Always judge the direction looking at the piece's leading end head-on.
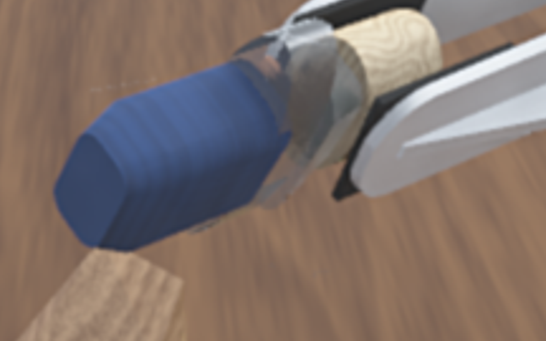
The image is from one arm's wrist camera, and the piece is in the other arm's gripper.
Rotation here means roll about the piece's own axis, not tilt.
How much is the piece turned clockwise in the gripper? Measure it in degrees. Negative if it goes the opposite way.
8
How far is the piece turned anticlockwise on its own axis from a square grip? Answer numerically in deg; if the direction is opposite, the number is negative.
-8
